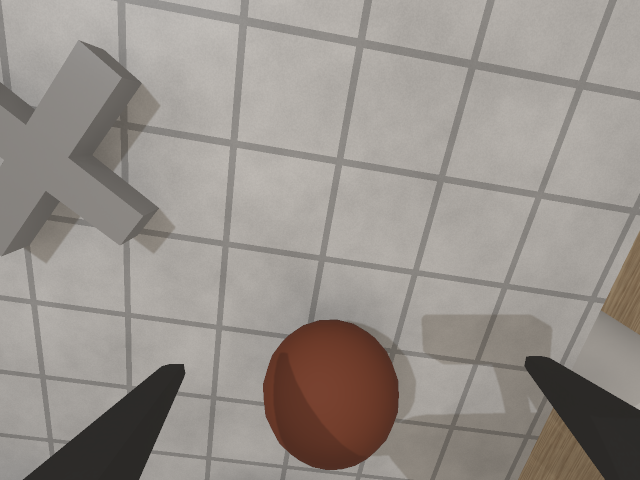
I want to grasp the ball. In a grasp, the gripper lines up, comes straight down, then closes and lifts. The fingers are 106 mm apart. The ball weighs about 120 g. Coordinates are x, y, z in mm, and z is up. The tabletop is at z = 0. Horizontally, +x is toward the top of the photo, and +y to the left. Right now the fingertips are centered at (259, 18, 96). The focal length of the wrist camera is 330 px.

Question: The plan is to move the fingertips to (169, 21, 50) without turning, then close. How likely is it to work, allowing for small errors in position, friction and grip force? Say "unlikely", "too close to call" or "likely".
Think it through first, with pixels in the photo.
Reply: Open fingertips: (233, 451) and (434, 446)
Their height above the table: 50 mm
Way in: clear.
The fingers overlap it by 12 mm from their tips.
They meet a corner or a slope.
That's too steep for friction to hold.
Answer: unlikely
